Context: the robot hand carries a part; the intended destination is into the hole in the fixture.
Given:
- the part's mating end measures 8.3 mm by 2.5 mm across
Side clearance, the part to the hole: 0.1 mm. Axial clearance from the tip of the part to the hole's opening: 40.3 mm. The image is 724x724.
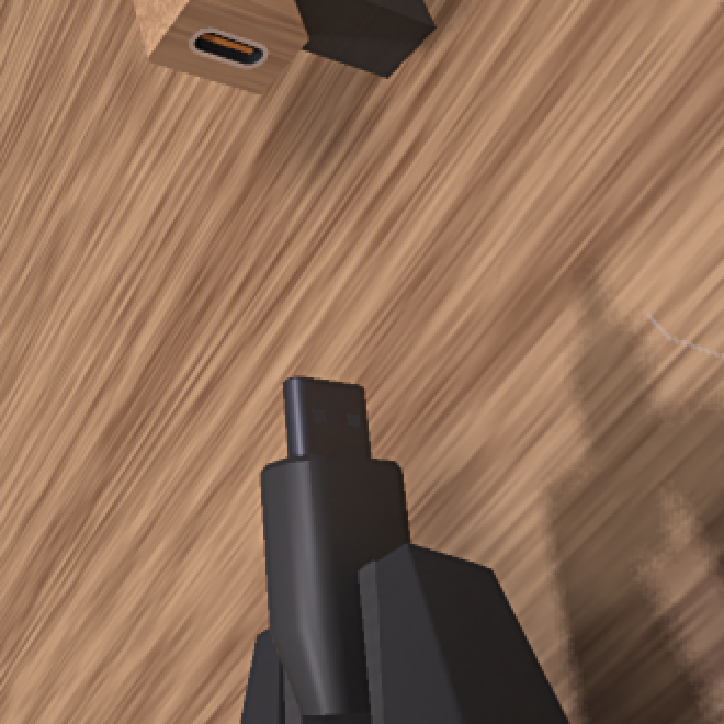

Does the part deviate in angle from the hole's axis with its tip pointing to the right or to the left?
Right

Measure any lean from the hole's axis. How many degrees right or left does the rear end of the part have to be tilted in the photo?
11.7° right.

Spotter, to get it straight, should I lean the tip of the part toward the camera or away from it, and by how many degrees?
Away from the camera, 8.8°

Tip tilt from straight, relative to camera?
8.8° toward the camera.

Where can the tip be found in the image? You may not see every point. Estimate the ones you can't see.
(323, 383)

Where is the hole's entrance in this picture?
(229, 48)

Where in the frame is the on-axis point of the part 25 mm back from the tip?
(352, 701)

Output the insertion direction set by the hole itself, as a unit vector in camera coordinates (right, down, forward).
[-0.22, -0.81, 0.54]

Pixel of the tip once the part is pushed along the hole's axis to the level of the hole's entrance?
(221, 50)

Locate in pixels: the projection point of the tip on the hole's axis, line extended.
(334, 381)
